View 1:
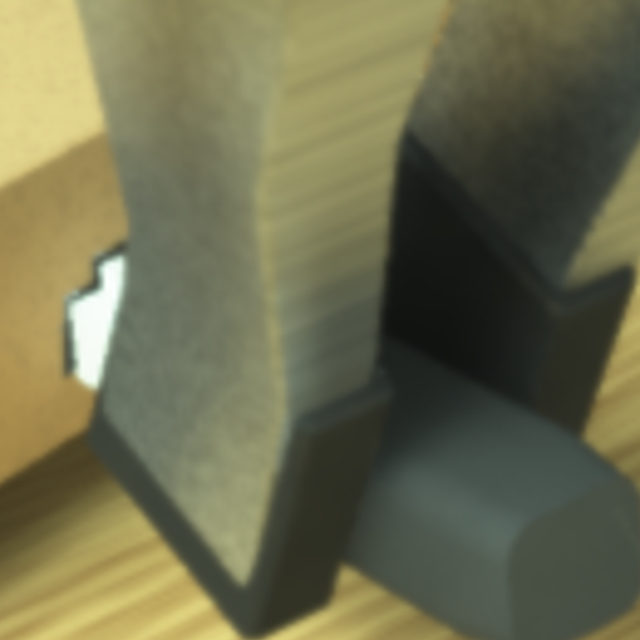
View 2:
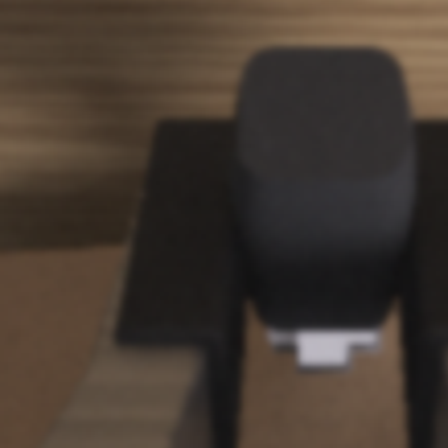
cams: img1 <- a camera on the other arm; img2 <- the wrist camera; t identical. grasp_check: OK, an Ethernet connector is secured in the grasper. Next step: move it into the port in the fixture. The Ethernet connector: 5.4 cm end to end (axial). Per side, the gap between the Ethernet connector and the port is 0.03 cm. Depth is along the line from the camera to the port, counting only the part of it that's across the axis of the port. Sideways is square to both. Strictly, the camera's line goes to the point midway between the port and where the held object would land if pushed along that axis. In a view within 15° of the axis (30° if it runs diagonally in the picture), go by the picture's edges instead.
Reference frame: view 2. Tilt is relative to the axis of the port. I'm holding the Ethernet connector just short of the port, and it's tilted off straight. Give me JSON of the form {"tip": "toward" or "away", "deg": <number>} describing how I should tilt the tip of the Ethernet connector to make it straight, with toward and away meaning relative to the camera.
{"tip": "toward", "deg": 16}
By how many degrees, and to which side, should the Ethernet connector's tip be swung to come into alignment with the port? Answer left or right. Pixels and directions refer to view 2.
8 degrees, right
